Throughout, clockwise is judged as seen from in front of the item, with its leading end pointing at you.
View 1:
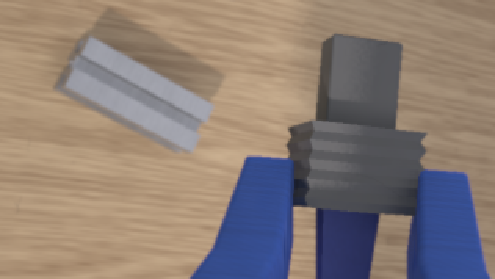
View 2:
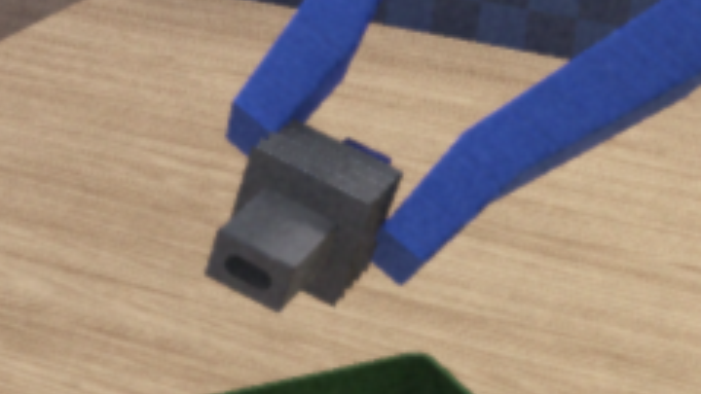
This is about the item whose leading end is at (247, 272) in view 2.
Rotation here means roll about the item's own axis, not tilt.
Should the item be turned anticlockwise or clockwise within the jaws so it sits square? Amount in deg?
Clockwise, 16°

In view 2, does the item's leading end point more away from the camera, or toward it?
Toward
